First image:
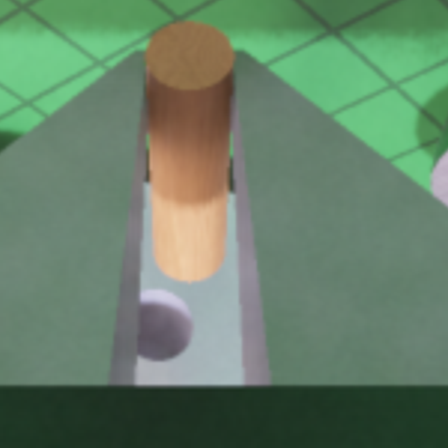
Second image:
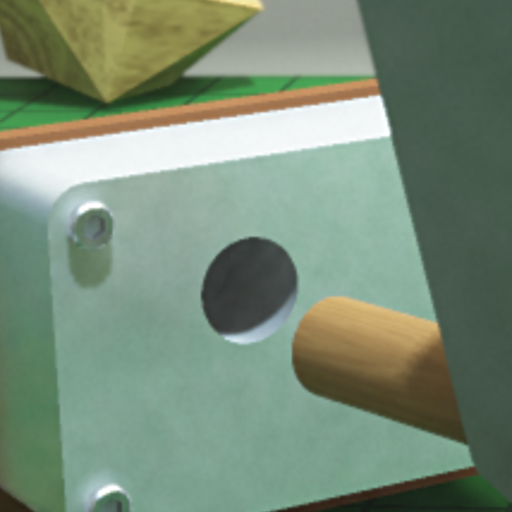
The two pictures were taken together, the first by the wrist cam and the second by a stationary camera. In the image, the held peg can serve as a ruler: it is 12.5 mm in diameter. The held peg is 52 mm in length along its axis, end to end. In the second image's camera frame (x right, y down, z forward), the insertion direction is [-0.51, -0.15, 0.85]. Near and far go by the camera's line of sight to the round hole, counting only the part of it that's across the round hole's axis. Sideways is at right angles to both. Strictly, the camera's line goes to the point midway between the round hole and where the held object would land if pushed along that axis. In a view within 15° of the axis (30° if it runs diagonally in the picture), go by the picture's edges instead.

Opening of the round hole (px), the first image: (156, 324)
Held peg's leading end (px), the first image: (189, 248)
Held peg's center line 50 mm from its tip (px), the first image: (189, 62)
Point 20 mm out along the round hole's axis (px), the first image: (172, 271)
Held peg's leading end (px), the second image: (332, 346)
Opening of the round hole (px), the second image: (250, 290)
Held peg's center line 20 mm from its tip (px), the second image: (436, 378)
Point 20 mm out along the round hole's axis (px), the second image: (322, 322)
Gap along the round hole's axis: 26.1 mm
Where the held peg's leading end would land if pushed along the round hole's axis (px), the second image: (237, 302)
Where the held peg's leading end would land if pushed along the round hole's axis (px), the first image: (167, 319)
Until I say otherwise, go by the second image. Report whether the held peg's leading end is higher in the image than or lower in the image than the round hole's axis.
Lower
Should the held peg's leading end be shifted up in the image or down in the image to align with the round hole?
Up
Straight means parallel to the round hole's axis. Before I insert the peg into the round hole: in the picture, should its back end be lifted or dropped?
Dropped
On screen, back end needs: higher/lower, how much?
Lower, 5°
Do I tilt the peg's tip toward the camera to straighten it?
No.
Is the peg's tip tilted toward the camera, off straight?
Yes.
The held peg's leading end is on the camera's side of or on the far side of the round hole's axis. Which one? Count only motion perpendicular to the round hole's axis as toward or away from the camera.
Camera's side
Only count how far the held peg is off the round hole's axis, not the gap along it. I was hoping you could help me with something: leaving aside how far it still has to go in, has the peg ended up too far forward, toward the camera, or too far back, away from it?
forward
